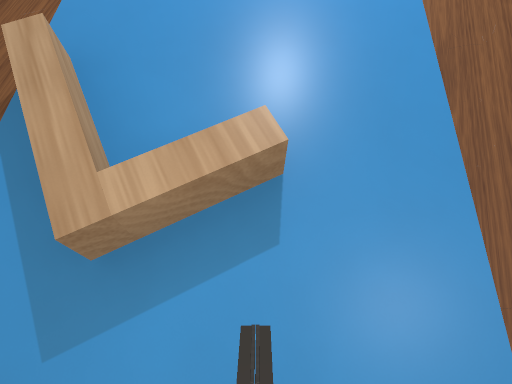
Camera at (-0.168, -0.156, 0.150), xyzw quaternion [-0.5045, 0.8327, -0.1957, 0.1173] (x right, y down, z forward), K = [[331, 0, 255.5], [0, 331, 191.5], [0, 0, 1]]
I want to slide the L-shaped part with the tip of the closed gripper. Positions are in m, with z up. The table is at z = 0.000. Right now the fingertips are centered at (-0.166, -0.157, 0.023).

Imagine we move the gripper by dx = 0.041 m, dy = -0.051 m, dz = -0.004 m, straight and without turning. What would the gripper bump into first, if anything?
Nothing

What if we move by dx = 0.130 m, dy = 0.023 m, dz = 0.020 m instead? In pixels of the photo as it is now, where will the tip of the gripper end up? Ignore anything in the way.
(69, 78)

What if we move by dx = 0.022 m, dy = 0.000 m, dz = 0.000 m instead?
(228, 290)
